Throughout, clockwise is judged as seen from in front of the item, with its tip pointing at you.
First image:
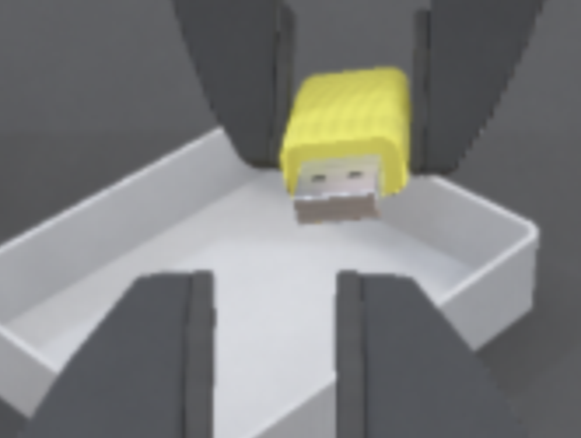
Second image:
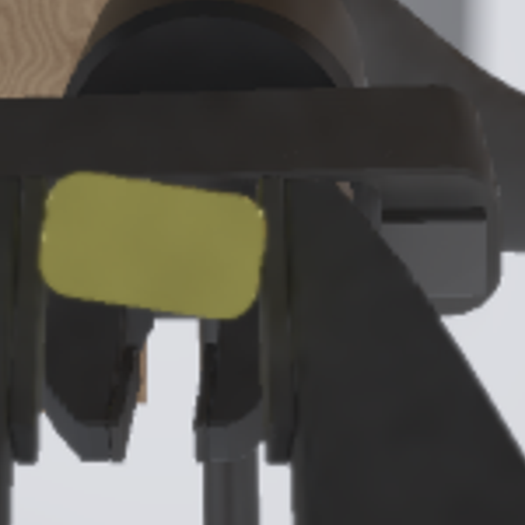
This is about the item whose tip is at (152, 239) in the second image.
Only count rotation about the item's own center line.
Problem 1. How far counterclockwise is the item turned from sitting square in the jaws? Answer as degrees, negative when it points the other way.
9
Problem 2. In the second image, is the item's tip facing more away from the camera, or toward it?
Away
